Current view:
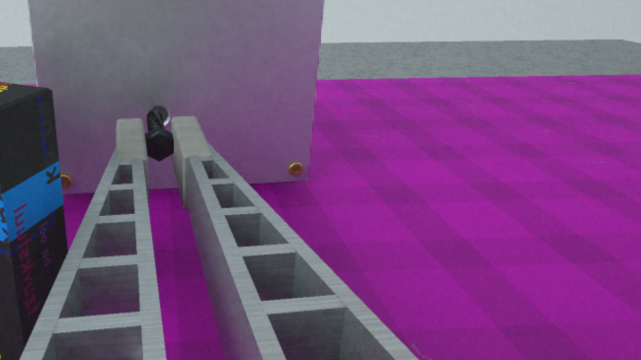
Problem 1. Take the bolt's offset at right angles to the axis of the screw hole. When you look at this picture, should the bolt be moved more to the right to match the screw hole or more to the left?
right
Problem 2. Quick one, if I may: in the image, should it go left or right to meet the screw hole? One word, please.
right
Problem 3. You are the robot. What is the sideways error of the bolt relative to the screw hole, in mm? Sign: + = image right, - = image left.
-1.5 mm
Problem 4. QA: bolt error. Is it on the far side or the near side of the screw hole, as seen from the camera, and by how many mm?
Near side, 2.0 mm
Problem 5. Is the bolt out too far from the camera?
No
